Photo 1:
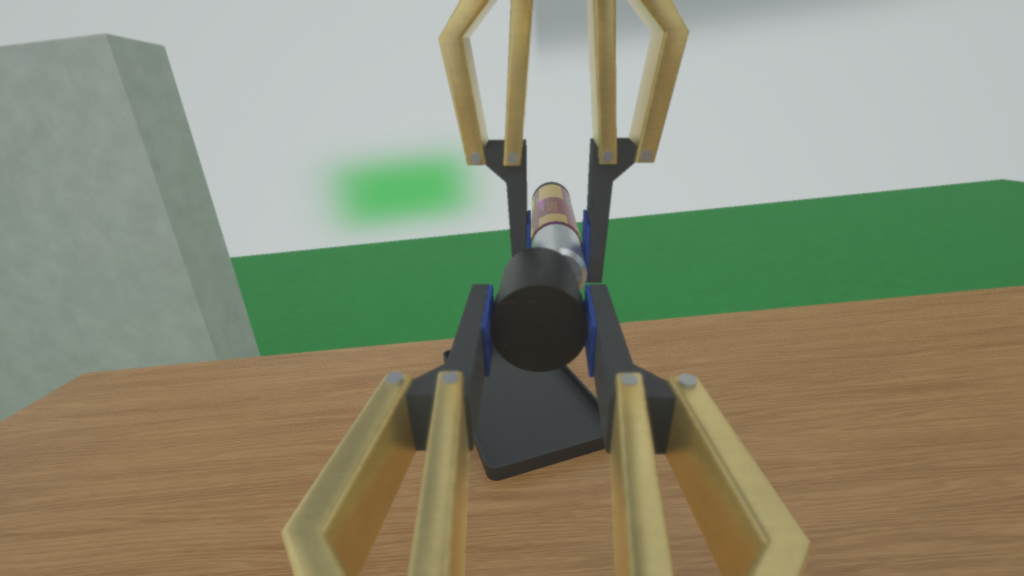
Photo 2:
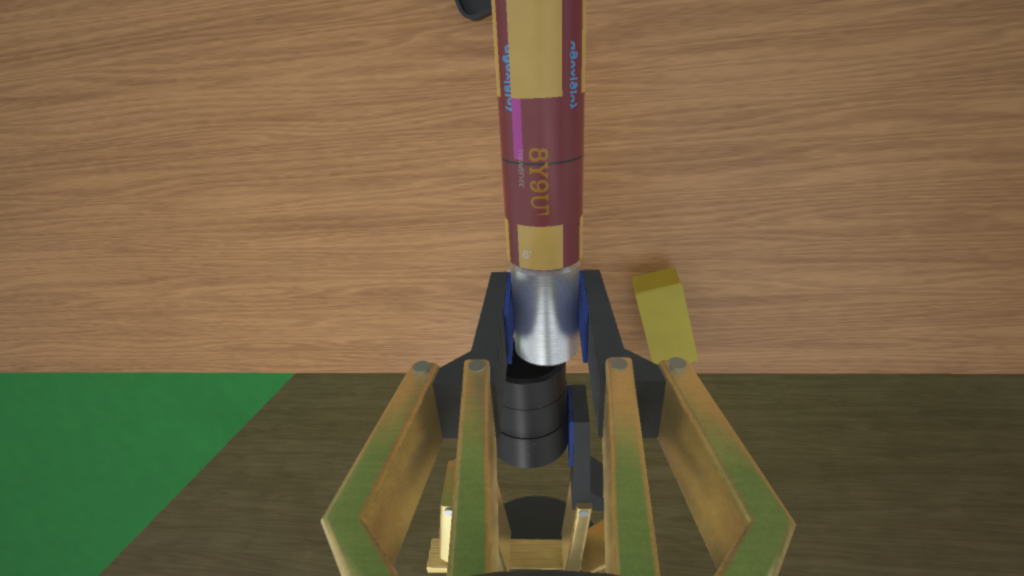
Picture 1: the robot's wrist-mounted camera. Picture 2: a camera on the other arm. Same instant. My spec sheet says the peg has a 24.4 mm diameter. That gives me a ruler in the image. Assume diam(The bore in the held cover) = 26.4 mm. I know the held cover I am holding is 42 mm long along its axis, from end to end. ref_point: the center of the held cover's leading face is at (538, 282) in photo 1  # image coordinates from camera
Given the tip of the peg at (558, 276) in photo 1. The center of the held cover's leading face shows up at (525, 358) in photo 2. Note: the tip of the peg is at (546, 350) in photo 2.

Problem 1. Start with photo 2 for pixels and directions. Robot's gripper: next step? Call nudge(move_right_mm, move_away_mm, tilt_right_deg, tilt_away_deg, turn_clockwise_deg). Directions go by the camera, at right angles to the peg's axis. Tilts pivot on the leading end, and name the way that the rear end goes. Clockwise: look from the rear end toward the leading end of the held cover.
nudge(8.5, -1.2, 0, 0, 0)
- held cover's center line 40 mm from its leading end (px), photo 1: (538, 327)
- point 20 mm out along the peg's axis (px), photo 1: (560, 295)
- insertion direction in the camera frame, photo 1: [0.05, -0.40, 0.92]
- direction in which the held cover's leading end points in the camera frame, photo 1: [0.05, -0.40, 0.92]
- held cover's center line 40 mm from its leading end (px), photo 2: (529, 433)
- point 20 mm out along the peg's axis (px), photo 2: (547, 390)
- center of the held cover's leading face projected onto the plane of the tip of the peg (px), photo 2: (524, 349)
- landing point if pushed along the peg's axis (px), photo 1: (538, 278)
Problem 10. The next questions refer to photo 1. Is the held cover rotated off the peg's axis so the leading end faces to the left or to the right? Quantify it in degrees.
0°
